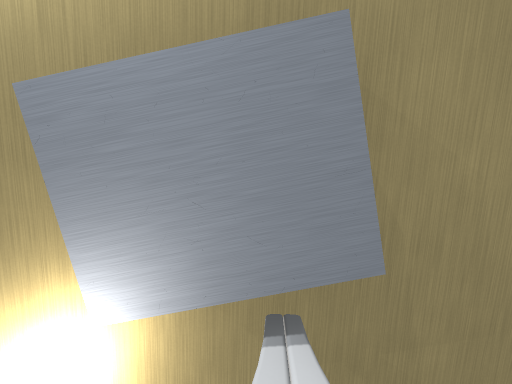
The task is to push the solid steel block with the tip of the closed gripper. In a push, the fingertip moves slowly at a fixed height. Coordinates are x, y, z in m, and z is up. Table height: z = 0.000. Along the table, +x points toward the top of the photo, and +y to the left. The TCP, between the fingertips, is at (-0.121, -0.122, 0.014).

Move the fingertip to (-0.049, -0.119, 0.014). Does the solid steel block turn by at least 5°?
Yes.

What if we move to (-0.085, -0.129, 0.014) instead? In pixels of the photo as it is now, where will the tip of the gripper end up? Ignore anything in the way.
(303, 228)

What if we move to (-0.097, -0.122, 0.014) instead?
(283, 260)

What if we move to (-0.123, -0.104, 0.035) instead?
(232, 362)
